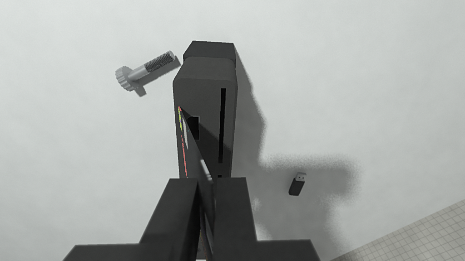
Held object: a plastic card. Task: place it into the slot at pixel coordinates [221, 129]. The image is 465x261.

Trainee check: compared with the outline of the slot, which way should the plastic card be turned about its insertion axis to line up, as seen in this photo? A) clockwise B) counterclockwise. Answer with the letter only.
A
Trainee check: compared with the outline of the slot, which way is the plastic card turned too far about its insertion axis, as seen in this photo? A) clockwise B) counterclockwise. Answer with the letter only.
B
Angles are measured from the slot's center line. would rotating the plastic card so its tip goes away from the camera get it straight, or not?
no
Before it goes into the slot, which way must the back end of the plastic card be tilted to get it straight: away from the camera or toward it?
The back end must be tilted 13.0° away from the camera.
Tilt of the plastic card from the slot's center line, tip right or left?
Left
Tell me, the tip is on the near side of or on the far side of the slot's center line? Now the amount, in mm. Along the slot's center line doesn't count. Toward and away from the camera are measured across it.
14.3 mm to the far side
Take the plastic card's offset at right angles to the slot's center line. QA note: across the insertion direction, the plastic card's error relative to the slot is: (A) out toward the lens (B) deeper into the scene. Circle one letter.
B
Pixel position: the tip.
(183, 146)
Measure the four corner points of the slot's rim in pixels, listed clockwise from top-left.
(221, 88), (226, 88), (222, 163), (218, 163)
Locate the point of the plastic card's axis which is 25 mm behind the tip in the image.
(188, 164)
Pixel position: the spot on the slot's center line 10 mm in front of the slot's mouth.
(221, 137)
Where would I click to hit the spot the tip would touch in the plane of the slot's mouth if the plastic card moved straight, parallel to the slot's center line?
(184, 142)
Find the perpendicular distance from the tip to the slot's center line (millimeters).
27.0
